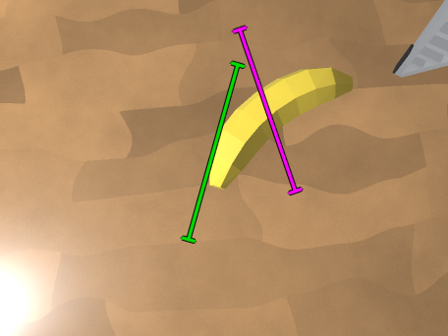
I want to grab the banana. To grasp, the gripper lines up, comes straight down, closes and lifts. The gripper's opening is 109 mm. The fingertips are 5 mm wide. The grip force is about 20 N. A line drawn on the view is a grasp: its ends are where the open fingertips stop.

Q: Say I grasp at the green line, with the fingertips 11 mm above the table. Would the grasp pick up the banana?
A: No
